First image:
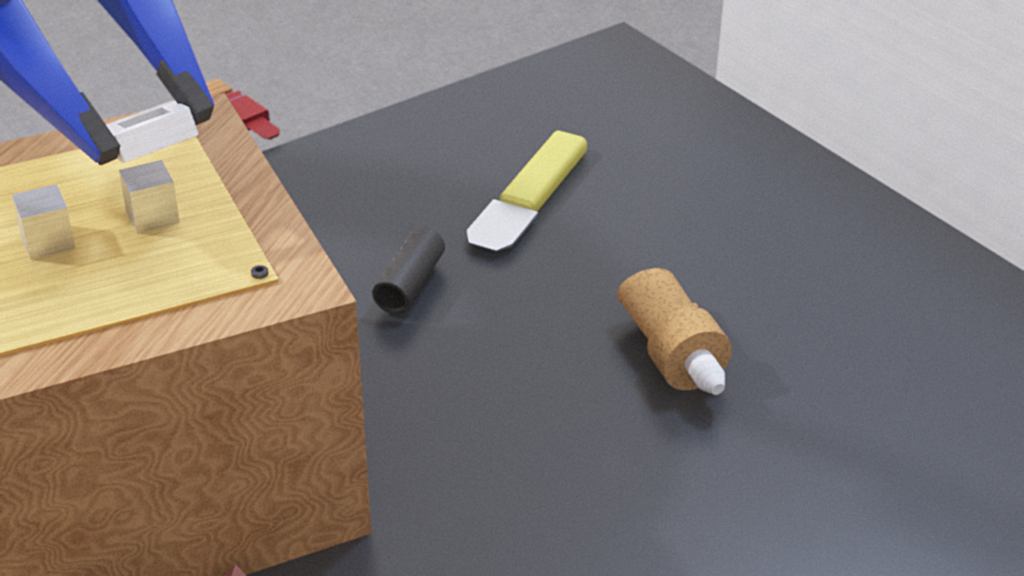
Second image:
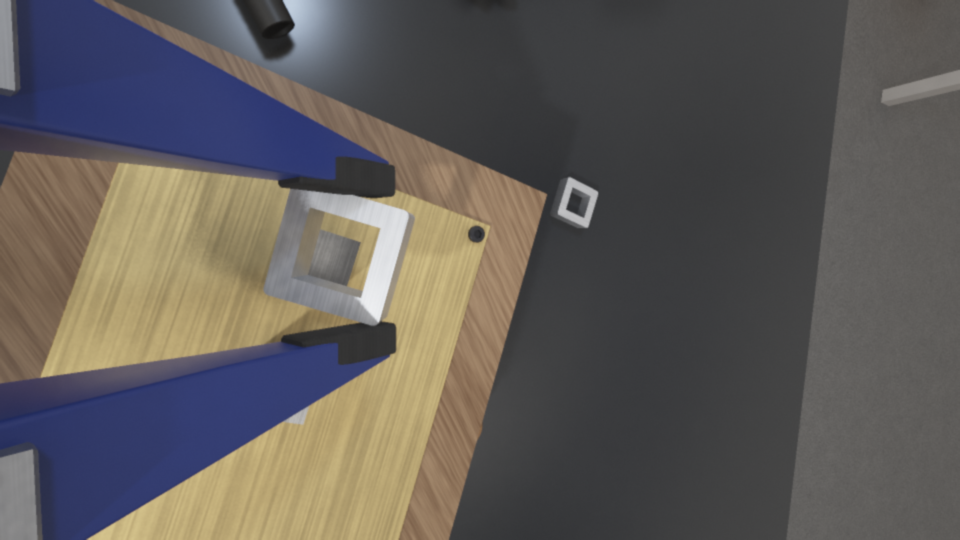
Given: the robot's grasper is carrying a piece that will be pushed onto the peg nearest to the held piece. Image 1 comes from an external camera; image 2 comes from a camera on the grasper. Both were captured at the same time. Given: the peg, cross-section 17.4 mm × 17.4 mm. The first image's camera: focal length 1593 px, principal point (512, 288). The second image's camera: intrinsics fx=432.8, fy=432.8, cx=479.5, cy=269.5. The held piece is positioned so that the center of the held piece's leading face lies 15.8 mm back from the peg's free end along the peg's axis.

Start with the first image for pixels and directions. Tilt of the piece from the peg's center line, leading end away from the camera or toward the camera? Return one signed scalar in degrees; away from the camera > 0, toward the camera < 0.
-22
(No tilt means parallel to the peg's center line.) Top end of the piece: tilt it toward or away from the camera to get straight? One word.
toward
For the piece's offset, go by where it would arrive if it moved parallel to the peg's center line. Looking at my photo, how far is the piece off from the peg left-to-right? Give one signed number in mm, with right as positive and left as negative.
+4.7 mm
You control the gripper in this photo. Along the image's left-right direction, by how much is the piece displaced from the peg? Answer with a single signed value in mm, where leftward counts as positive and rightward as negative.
-4.7 mm
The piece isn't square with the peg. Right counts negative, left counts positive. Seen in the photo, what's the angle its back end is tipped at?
11°
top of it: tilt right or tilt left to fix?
right
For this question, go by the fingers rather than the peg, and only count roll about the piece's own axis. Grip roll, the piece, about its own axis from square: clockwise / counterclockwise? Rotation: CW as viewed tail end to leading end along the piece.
clockwise
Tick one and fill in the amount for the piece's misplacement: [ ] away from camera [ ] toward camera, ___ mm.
Toward camera, 3.2 mm
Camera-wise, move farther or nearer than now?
Farther
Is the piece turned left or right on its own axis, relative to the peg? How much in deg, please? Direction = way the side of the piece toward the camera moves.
2° right
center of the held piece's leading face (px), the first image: (153, 144)
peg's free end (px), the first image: (146, 175)
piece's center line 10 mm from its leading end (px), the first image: (144, 120)
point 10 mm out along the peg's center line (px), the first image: (142, 154)
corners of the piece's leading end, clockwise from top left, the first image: (109, 153), (182, 126), (199, 135), (122, 163)
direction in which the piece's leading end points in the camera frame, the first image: [0.28, 0.90, 0.32]
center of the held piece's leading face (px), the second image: (348, 252)
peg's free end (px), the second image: (324, 260)
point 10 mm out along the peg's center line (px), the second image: (327, 261)
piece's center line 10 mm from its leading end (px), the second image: (336, 252)
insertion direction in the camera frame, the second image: [-0.41, -0.05, 0.91]
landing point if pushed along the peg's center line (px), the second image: (341, 251)
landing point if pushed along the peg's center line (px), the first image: (158, 178)
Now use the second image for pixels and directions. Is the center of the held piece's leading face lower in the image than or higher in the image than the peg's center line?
higher
